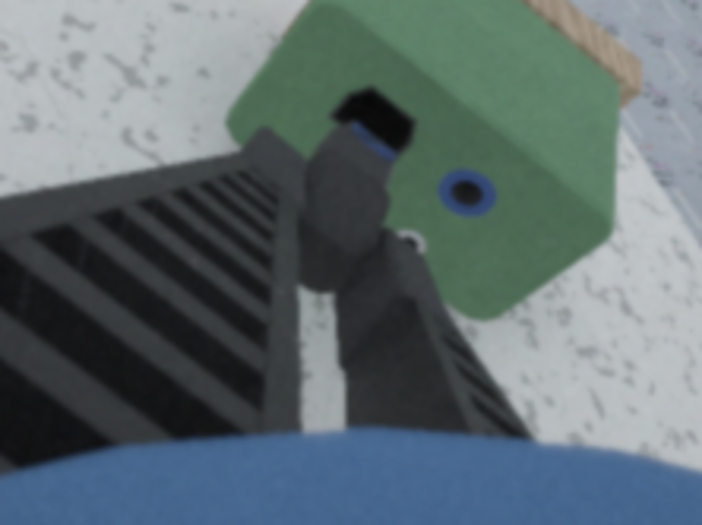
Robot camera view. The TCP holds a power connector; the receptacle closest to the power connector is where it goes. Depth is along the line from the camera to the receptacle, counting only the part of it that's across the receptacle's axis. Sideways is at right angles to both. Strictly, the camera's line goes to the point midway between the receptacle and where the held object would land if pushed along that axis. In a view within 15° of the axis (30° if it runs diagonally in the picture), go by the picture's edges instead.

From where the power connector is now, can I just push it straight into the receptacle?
Yes. It's lined up and straight, so push it straight in.
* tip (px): [360, 153]
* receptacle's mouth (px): [376, 122]
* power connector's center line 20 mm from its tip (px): [331, 212]
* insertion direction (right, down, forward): [0.30, -0.53, 0.79]
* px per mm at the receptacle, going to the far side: 3.9
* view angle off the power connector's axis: 37°
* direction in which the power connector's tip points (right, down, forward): [0.30, -0.53, 0.79]
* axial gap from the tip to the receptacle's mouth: 11.9 mm
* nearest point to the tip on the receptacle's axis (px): [361, 152]
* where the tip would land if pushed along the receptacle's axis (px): [375, 123]
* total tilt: 0°
